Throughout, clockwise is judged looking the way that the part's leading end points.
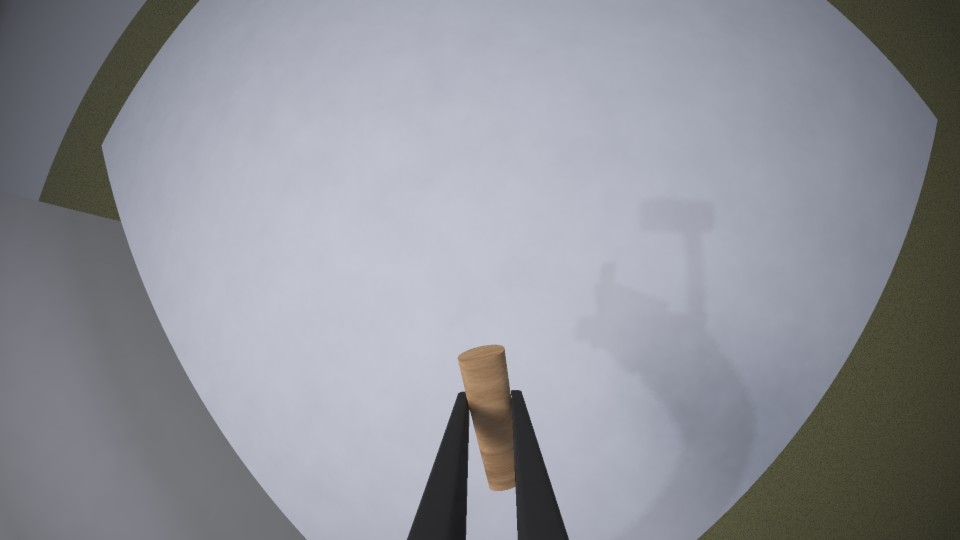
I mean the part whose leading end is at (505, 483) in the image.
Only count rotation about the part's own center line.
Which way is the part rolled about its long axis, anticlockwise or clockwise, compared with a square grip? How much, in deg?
12.3 degrees anticlockwise

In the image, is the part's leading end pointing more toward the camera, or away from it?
away

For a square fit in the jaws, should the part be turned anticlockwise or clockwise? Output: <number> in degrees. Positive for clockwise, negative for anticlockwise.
12.3
